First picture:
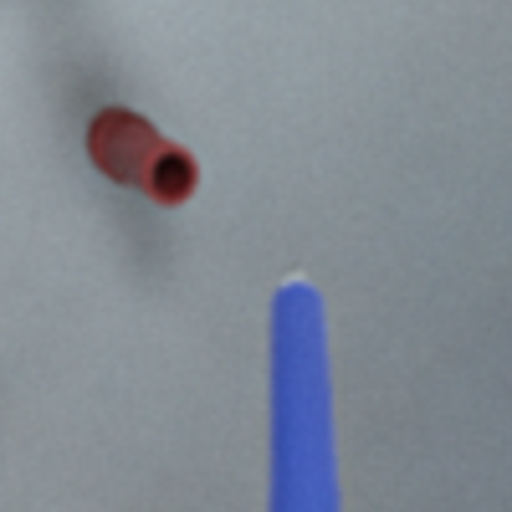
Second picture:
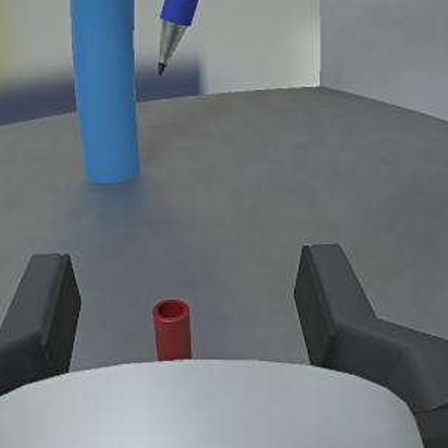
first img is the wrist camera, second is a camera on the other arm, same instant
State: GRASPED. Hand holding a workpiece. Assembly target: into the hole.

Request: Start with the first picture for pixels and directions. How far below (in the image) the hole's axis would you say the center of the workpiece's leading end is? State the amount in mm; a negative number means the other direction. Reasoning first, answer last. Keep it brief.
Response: Leading end at (295, 267), hole at (171, 175)
Gap along the axis ≈ 81.6 mm
Pushed straight in, it lands at (172, 186)
Its miss has a component of 10.5 px toward the bottom of the picture
Scale that way ≈ 4.71 px/mm
Offset = 10.5 / 4.71 = 2.2 mm
Answer: 2.2
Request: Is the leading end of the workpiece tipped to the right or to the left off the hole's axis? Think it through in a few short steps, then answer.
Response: Leading end at (295, 267)
50 mm back along its center line: (300, 410)
If it were straight, that would be at (421, 349)
The difference has a component of 109.1 px to the left
At about 6.73 px/mm, that's 109.1 / 6.73 = 16.2 mm
Its tail end leans asin(16.2 / 50) = 19° that way, so its leading end points to the right
Answer: Right
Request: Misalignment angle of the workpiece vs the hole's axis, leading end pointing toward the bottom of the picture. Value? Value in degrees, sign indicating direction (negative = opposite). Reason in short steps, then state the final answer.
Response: Leading end at (295, 267)
50 mm back along its center line: (300, 410)
If it were straight, that would be at (421, 349)
The difference has a component of 56.1 px toward the bottom of the picture
At about 7.08 px/mm, that's 56.1 / 7.08 = 7.9 mm
Its tail end leans asin(7.9 / 50) = 9° that way, so its leading end points toward the top of the picture
Answer: -9
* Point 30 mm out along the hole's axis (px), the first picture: (209, 199)
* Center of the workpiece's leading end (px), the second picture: (159, 75)
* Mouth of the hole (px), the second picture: (170, 309)
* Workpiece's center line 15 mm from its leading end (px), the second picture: (173, 27)
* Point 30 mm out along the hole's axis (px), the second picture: (165, 235)
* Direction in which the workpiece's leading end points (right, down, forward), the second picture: [-0.27, 0.76, 0.59]
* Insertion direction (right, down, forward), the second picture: [0.07, 0.87, 0.49]
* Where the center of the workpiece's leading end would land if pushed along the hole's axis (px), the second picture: (175, 306)
